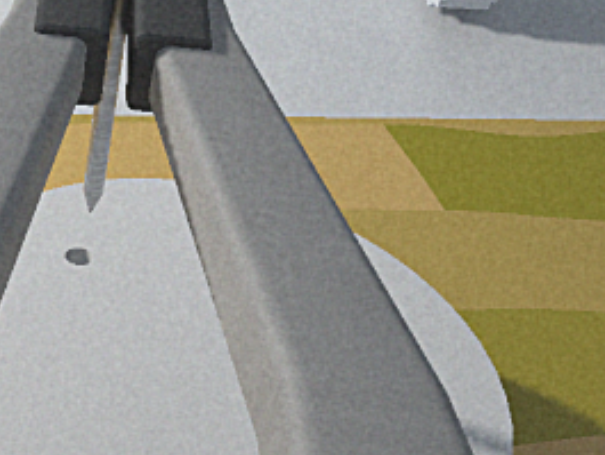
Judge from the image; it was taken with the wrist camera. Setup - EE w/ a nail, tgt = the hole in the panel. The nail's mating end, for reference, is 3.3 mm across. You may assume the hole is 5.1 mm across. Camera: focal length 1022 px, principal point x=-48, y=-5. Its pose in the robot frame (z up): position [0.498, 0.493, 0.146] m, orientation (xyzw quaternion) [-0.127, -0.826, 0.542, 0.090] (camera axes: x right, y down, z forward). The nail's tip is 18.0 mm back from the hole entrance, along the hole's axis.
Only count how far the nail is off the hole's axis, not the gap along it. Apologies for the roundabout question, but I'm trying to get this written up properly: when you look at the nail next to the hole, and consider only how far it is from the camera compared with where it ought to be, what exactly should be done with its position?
Move it farther from the camera
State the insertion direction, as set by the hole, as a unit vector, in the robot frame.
[0.00, 0.00, -1.00]
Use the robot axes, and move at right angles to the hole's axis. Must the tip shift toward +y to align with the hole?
no
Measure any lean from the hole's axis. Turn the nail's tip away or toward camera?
toward
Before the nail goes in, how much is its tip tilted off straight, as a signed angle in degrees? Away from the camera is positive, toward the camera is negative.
+11°
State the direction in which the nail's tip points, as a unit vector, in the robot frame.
[-0.06, -0.19, -0.98]
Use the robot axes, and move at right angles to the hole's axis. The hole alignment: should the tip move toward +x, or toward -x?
-x
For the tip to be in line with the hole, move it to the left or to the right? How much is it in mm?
left, 1.4 mm
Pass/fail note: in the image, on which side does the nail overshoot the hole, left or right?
Right
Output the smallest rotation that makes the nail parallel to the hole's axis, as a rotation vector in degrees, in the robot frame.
[11, -3, 0]
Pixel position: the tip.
x=90, y=211
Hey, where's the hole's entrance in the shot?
x=78, y=256
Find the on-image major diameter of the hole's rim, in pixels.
28 px
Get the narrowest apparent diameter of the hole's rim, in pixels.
17 px
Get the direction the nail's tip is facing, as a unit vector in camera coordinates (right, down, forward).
[-0.02, 0.82, 0.57]
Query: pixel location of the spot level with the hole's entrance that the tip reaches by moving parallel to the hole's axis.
x=83, y=299
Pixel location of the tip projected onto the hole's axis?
x=85, y=172
